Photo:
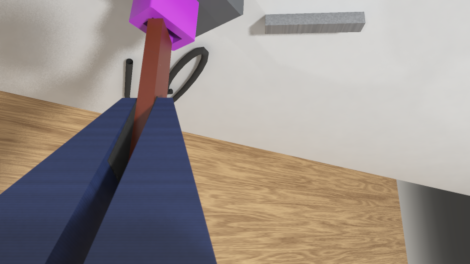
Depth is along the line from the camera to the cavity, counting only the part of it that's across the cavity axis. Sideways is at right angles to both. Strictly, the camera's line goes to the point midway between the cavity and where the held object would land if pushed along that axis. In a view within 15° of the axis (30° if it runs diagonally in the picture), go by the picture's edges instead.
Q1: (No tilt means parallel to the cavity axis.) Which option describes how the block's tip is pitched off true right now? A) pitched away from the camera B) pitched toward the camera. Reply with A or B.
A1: A
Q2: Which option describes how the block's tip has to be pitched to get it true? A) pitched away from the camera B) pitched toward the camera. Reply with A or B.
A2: B
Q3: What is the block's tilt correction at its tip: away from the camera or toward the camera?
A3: The tip needs 3° toward the camera.
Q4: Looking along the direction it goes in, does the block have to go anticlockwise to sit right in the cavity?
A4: Yes
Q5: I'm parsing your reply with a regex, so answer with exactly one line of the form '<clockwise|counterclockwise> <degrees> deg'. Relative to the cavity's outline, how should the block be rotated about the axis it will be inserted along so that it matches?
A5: counterclockwise 35 deg
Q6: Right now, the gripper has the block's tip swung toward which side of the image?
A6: Left
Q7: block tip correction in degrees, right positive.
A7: 2
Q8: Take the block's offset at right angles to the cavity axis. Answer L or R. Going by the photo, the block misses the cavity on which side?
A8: L
